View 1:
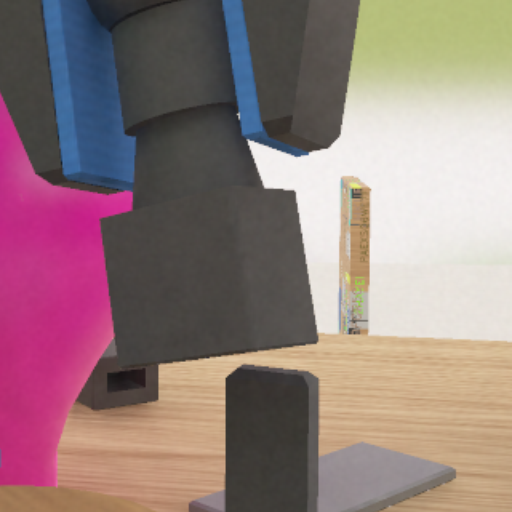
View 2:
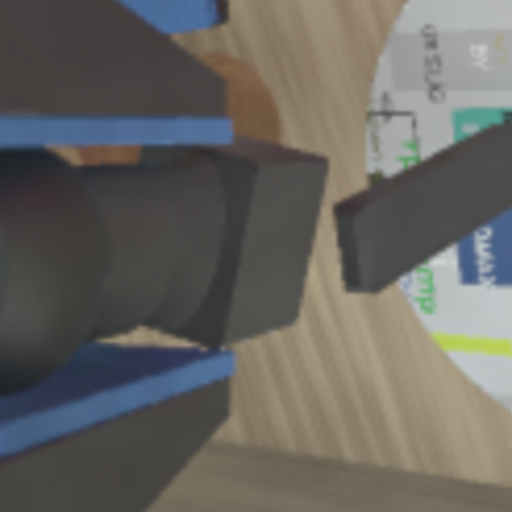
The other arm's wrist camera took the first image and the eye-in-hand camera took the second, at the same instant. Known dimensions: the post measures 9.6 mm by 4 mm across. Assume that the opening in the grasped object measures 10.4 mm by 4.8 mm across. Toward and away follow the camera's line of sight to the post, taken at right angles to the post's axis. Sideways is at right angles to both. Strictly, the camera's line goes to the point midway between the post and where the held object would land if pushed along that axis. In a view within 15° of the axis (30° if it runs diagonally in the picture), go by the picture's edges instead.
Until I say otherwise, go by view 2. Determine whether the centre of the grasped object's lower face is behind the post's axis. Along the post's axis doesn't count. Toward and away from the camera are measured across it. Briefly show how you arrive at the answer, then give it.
View 2: leading end at [261, 228], post at [349, 252]
View 1: leading end at [217, 356], post at [272, 369]
Let g be the gap along the axis, d the offset away from view 2's camera, and s the offset downward in view 2
s ≈ -6.6 mm
In view 2 it looks 6.7 mm out along the axis: 0.61 g + 0.79 d + 0.03 s = 6.7
In view 1 it looks 1.2 mm out along the axis: 0.97 g - 0.24 d + 0.03 s = 1.2
Solving: g = 3.0 mm, d = 6.4 mm
So: Yes

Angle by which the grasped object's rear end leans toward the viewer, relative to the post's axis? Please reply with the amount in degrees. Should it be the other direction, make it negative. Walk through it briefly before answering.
Leading end at [261, 228]
30 mm back along its center line: [100, 253]
If it were straight, that would be at [60, 327]
The difference has a component of 59.1 px toward the viewer
At about 8.06 px/mm, that's 59.1 / 8.06 = 7.3 mm
Its rear end leans asin(7.3 / 30) = 14° that way, so its leading end points away from the viewer
So: 14

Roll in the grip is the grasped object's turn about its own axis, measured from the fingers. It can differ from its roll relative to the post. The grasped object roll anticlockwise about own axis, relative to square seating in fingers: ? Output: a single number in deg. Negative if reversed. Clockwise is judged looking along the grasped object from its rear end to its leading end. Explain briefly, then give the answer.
Across its leading end, its midline runs from [245, 311] to [278, 144]
Square in the fingers, that would run from [263, 314] to [260, 141]
So it's rolled about 13° clockwise
So: -13

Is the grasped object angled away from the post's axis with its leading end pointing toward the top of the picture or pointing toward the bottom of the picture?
Down

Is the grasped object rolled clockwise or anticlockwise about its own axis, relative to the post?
Clockwise

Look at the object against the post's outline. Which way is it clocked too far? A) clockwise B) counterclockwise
A
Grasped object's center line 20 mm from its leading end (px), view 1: [191, 173]
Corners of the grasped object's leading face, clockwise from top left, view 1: [114, 370], [255, 351], [322, 342], [186, 361]
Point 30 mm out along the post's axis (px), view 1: [275, 101]
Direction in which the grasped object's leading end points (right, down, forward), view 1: [0.13, 0.98, -0.16]
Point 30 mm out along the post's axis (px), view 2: [163, 358]
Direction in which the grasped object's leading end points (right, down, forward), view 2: [0.38, 0.02, 0.92]
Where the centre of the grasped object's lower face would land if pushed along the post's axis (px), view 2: [278, 220]
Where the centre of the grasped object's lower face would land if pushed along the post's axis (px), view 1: [217, 384]

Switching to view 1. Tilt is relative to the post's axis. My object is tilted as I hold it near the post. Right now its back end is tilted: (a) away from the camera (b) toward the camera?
a

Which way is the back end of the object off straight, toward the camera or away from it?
Away from the camera, by 14°.
